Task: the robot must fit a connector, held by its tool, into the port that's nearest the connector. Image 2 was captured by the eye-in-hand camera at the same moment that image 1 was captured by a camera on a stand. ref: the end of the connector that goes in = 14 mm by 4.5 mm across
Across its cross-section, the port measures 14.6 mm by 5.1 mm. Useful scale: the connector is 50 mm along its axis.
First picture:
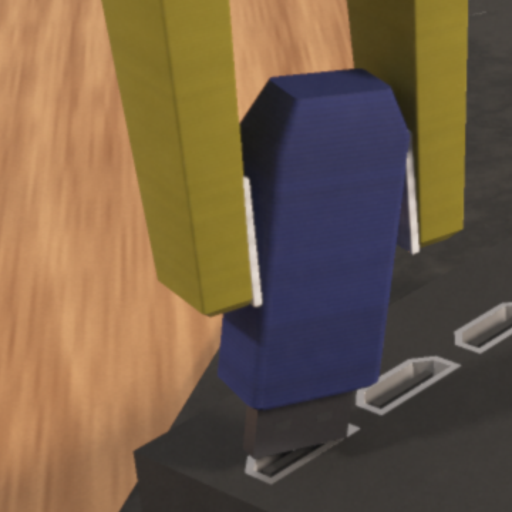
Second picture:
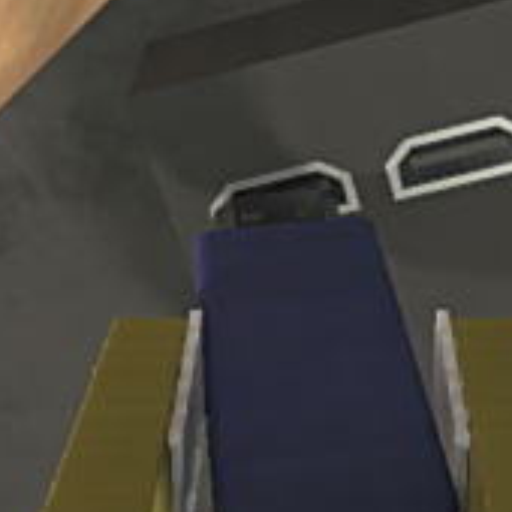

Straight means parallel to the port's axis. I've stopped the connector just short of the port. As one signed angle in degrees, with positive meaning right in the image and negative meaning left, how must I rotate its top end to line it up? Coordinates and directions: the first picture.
-10°
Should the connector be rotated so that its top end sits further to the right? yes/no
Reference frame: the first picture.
no
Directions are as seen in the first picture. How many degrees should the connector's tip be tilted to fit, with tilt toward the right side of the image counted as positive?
10°
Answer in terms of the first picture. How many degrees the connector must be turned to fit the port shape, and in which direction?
16° counterclockwise
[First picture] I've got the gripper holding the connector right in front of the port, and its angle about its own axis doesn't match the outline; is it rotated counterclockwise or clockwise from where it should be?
It's rotated 16° clockwise from where it should be.
